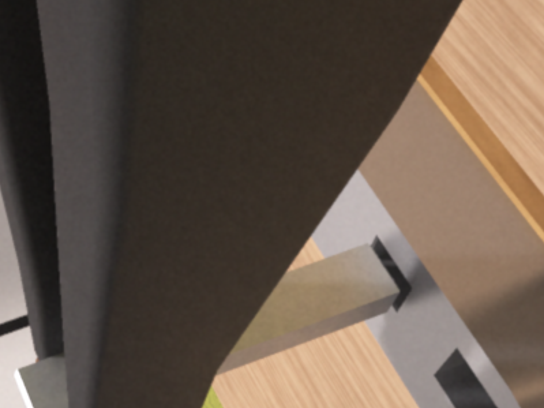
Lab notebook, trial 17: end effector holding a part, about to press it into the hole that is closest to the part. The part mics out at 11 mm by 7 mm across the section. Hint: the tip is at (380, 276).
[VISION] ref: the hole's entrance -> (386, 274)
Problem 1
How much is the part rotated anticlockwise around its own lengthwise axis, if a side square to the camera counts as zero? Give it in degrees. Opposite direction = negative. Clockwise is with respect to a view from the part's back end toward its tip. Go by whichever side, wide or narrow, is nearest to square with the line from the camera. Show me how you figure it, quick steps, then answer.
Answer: Across its tip, its midline runs from (366, 255) to (394, 298)
Square to the camera, that would run from (371, 251) to (389, 302)
So it's rolled about 24° anticlockwise
Final answer: 24
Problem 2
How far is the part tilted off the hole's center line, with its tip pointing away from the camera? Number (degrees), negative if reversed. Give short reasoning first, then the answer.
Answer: If it were straight, the part would be seen about 61° from end-on
It's seen about 61° from end-on
Its back end leans 61 - 61 = 0°
Final answer: 0
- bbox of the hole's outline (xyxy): [364, 237, 410, 310]
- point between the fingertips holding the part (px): (112, 385)
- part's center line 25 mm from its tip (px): (254, 322)
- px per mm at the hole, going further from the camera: 3.0
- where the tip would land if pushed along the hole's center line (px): (386, 274)
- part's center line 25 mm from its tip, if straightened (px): (254, 323)
